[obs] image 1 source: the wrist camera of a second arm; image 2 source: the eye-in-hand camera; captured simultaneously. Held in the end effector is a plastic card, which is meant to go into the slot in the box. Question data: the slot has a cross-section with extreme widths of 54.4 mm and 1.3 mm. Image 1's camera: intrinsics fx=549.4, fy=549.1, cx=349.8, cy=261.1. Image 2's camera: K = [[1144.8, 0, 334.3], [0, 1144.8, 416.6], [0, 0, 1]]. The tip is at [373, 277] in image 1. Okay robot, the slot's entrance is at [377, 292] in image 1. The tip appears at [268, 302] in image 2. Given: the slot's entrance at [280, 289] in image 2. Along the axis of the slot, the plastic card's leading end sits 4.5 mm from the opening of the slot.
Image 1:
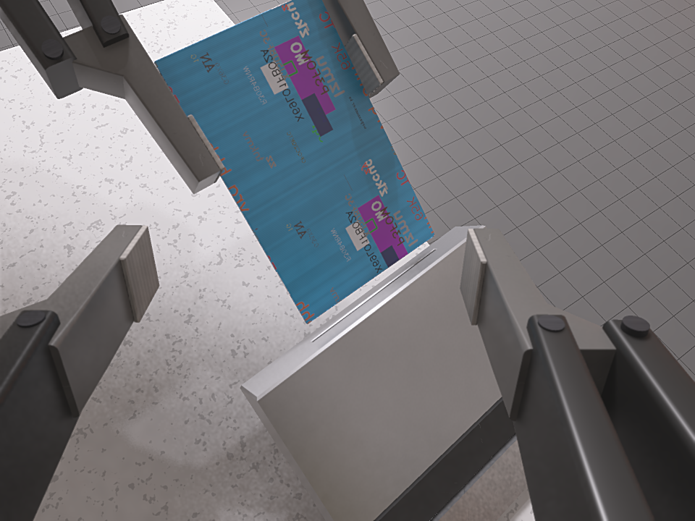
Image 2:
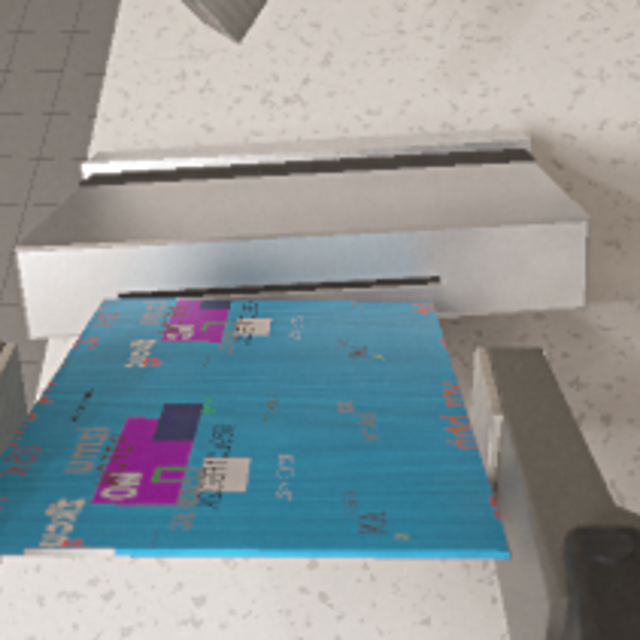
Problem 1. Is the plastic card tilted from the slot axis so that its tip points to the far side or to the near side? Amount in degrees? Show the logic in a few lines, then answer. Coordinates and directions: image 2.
Tip at [268, 302]
50 mm back along its center line: [249, 414]
If it were straight, that would be at [249, 414]
The difference has a component of 0.0 px to the far side
At about 7.48 px/mm, that's 0.0 / 7.48 = 0.0 mm
Its back end leans asin(0.0 / 50) = 0° that way
So: 0 degrees
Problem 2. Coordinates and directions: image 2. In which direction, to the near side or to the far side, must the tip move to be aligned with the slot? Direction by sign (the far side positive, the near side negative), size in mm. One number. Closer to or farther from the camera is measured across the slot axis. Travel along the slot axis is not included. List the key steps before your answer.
Image 2: tip at [268, 302], slot at [280, 289]
Image 1: tip at [373, 277], slot at [377, 292]
Let g be the gap along the axis, d the offset away from image 2's camera, and s the offset to the right in image 2
s ≈ -1.6 mm
In image 2 it looks 2.4 mm out along the axis: 0.27 g + 0.96 d + 0.01 s = 2.4
In image 1 it looks 4.8 mm out along the axis: 0.94 g + 0.33 d - 0.07 s = 4.8
Solving: g = 4.6 mm, d = 1.2 mm
So: -1.2
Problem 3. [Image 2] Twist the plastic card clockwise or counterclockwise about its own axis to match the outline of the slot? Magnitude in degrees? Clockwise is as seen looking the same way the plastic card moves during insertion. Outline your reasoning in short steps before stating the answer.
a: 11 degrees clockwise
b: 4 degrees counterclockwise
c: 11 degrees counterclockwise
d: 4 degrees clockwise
Across its tip, its midline runs from [112, 301] to [423, 303]
Matched to the slot, that would run from [113, 310] to [423, 294]
So it's rolled about 4° clockwise
So: b
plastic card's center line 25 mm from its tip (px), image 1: [338, 210]
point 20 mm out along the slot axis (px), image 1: [349, 239]
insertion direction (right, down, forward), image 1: [0.46, 0.85, 0.27]
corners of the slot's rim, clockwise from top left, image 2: [124, 293], [435, 276], [435, 284], [125, 301]
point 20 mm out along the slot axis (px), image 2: [275, 324]
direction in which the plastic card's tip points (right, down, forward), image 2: [-0.01, -0.37, 0.93]
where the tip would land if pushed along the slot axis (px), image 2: [269, 295]
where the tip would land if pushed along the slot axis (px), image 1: [380, 289]
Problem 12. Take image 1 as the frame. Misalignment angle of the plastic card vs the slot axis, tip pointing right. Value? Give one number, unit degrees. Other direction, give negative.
0
